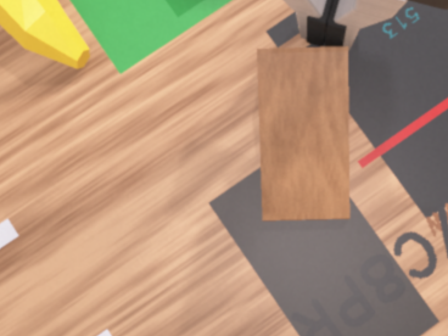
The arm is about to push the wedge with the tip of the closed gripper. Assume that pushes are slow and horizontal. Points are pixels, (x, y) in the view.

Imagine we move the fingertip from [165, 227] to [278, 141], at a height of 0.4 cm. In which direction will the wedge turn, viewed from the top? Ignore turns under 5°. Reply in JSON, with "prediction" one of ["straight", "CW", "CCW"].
{"prediction": "CCW"}
